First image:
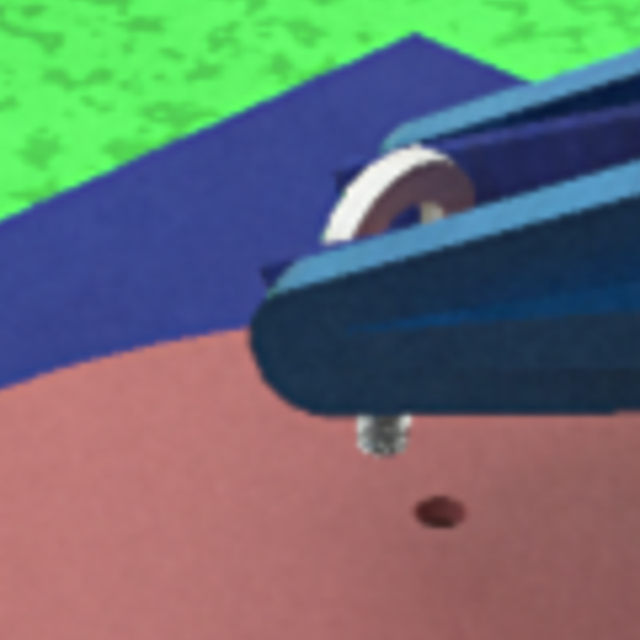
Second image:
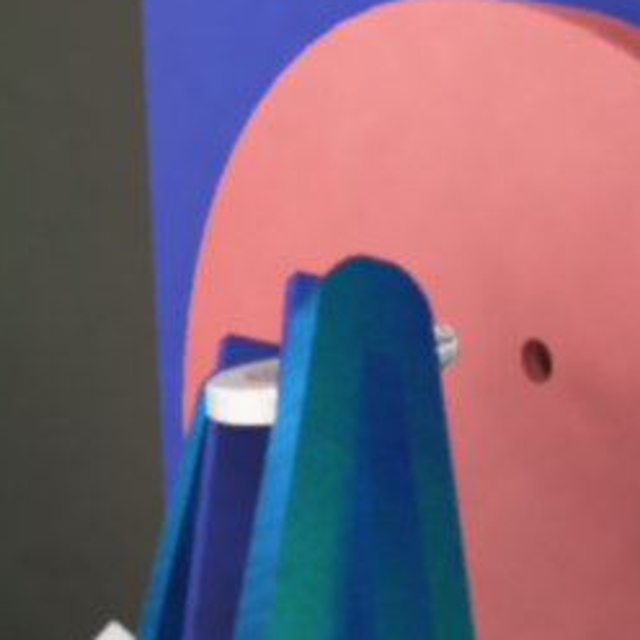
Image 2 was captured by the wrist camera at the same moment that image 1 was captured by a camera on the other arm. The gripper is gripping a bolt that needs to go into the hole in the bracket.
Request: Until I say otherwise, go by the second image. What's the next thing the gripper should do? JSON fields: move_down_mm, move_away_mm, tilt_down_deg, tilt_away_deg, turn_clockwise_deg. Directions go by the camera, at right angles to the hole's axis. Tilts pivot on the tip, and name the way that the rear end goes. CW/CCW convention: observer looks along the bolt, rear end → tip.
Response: {"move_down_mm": 3.0, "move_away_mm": -3.8, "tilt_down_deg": -3, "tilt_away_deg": 1, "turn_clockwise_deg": 0}
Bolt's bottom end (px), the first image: (381, 443)
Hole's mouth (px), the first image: (440, 512)
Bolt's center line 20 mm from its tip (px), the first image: (398, 209)
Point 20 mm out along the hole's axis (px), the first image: (445, 287)
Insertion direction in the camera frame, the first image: [0.00, 0.76, 0.65]
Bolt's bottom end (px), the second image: (445, 345)
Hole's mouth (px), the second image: (536, 361)
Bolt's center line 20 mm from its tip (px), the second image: (260, 393)
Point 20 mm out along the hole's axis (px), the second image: (362, 396)
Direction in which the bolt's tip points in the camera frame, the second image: [0.79, -0.06, 0.61]
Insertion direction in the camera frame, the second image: [0.81, -0.01, 0.59]
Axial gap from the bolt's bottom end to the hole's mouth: 7 mm
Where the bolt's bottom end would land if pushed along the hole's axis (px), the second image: (503, 335)
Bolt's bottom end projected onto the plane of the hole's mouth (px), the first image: (381, 524)
